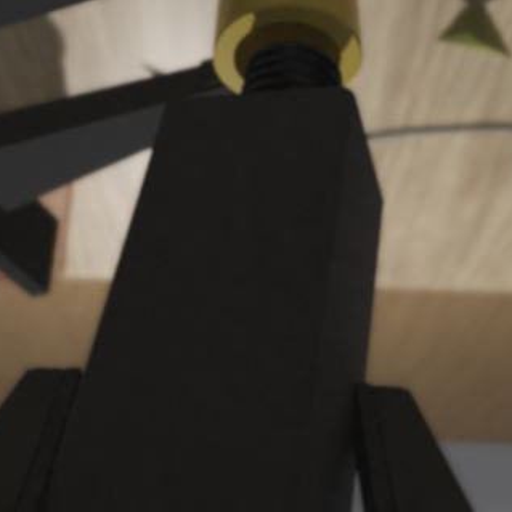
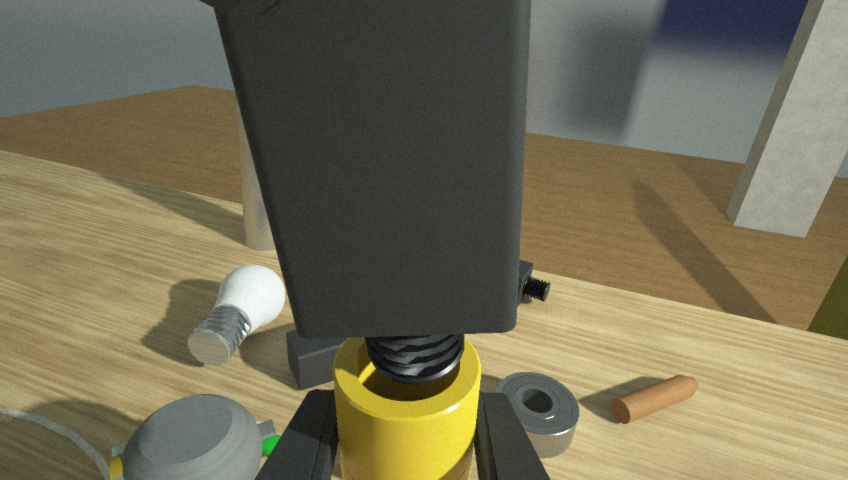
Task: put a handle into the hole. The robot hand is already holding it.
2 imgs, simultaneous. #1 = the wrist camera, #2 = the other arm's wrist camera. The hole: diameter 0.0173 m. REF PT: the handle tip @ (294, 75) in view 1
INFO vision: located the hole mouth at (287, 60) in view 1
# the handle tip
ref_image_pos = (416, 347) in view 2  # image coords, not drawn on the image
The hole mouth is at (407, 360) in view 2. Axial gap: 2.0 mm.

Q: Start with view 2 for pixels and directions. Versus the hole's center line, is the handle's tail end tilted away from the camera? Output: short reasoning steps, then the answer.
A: If it were straight, the handle would be seen about 50° from end-on
It's seen about 43° from end-on
Its tail end leans 50 - 43 = 7° towards the camera, so its tip points away from the camera
Answer: no
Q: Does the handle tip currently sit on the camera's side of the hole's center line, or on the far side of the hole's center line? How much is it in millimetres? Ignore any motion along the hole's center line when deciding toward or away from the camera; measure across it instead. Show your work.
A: View 2: tip at (416, 347), hole at (407, 360)
View 1: tip at (294, 75), hole at (287, 60)
Let g be the gap along the axis, d the offset away from view 2's camera, and s the offset to the right in view 2
s ≈ 1.5 mm
In view 2 it looks 2.1 mm out along the axis: 0.74 g + 0.67 d - 0.01 s = 2.1
In view 1 it looks 1.2 mm across the axis (right is positive): 0.96 d + 0.29 s = 1.2
Solving: g = 2.1 mm, d = 0.8 mm
Answer: far side, 0.8 mm
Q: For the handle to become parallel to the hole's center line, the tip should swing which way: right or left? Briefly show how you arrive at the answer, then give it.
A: Tip at (416, 347)
30 mm back along its center line: (401, 183)
If it were straight, that would be at (419, 171)
The difference has a component of 18.2 px left
At about 7.69 px/mm, that's 18.2 / 7.69 = 2.4 mm
Its tail end leans asin(2.4 / 30) = 5° that way, so its tip points right
Answer: left
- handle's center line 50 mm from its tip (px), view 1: (235, 378)
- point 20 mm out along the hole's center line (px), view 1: (286, 162)
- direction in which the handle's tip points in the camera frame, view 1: [0.18, -0.75, 0.64]
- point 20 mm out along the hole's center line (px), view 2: (407, 253)
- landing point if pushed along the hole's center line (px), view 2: (416, 357)
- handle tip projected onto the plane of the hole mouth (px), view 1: (294, 65)
